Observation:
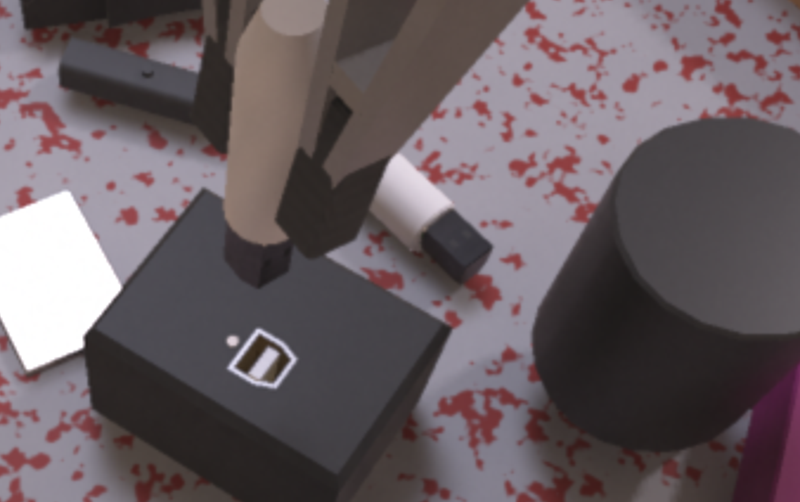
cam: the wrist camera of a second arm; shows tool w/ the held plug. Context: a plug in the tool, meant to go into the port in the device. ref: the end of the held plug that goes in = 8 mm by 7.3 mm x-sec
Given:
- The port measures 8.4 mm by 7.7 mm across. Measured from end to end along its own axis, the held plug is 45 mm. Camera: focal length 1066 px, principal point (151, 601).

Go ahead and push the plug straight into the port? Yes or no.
No. Roll the plug 22.2 deg counterclockwise, as seen from its tail end. Shift the plug 3 mm right and 1 mm away from the camera. Then push it straight in.
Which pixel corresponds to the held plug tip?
(259, 264)
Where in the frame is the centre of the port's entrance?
(264, 360)
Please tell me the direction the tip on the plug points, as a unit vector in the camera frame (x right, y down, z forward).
[0.01, 0.31, 0.95]
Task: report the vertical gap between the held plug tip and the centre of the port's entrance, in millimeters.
28
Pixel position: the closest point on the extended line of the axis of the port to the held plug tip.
(281, 262)
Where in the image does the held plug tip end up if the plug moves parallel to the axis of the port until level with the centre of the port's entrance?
(245, 362)
